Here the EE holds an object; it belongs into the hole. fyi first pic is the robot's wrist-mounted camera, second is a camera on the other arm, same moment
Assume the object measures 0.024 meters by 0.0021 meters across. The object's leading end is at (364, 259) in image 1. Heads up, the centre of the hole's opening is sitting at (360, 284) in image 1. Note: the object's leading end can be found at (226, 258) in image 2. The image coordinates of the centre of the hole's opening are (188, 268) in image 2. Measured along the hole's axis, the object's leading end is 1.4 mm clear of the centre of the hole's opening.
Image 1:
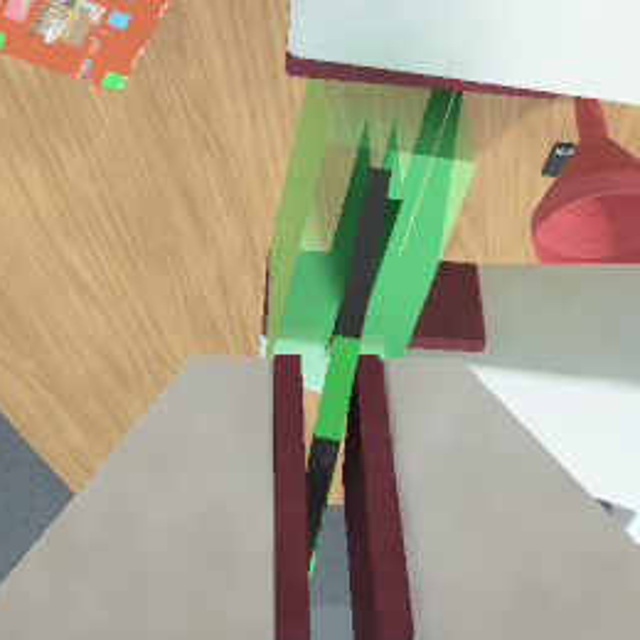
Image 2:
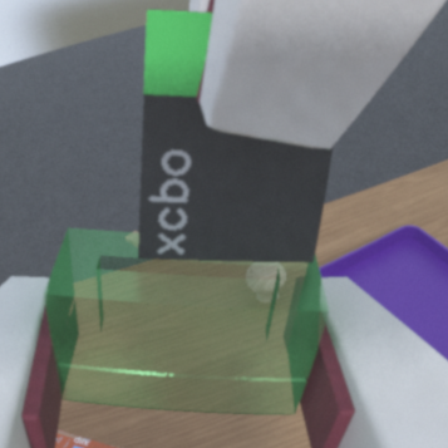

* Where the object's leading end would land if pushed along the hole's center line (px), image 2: (225, 266)
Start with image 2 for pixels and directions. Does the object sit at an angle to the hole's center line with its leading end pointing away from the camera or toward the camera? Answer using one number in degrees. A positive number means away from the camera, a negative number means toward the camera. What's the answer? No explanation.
-10
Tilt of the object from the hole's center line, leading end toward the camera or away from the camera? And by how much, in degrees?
Toward, 10 degrees
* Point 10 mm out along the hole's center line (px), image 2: (192, 206)
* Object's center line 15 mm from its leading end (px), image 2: (238, 152)
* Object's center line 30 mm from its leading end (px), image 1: (313, 504)
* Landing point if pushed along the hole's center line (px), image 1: (363, 250)
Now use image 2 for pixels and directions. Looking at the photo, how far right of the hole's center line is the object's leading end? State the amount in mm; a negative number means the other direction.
+5.0
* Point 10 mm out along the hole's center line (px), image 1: (364, 357)
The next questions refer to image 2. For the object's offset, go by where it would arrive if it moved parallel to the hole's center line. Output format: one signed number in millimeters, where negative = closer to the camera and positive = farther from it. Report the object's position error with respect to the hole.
1.1
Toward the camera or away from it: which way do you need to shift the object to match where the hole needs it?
Toward
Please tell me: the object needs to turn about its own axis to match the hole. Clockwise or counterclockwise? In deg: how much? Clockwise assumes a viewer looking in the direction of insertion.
Clockwise, 5 degrees
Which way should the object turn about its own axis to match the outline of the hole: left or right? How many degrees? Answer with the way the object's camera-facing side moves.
Left, 5 degrees
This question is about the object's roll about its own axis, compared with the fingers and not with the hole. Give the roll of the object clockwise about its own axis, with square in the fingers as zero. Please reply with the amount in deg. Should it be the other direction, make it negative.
+3
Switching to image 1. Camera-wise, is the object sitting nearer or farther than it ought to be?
nearer
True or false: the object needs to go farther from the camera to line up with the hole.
True
